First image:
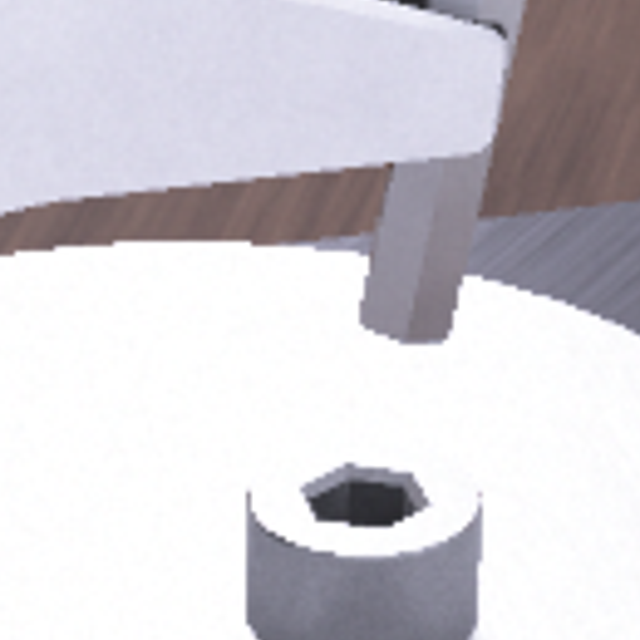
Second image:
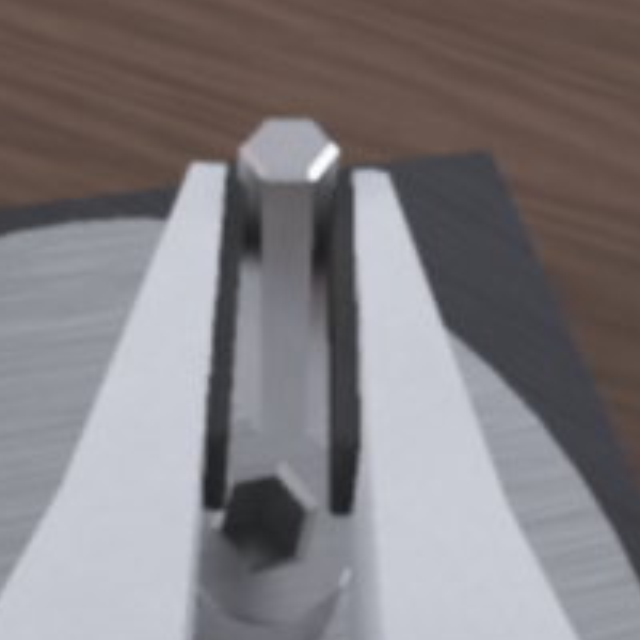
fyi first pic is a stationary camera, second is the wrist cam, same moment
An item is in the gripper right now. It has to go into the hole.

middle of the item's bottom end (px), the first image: [402, 329]
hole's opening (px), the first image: [364, 496]
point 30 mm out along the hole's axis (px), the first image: [372, 203]
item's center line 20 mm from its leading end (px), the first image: [448, 119]
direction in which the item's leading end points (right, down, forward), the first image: [-0.15, 0.89, 0.44]
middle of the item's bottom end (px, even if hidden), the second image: [283, 405]
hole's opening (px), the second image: [265, 514]
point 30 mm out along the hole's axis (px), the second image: [311, 366]
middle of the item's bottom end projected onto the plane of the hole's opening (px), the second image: [259, 485]
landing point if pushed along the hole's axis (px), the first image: [397, 492]
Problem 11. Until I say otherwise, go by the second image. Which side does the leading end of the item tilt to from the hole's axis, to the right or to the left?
right
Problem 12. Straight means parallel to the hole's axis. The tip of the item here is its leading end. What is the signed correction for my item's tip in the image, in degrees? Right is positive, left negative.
-11°
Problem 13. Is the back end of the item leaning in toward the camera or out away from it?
away
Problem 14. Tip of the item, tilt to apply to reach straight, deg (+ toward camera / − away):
-8°
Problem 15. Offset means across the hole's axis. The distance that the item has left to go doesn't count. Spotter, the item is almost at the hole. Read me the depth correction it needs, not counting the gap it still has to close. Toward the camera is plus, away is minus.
+2.8 mm
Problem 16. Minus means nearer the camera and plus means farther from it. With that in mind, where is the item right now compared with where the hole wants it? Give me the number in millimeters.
+2.8 mm
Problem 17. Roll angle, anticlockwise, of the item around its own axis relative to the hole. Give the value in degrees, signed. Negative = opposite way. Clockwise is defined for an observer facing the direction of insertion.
-16
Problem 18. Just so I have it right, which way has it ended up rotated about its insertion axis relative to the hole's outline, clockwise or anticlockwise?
Clockwise
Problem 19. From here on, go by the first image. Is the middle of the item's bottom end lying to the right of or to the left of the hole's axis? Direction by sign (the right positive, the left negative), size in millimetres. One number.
3.0
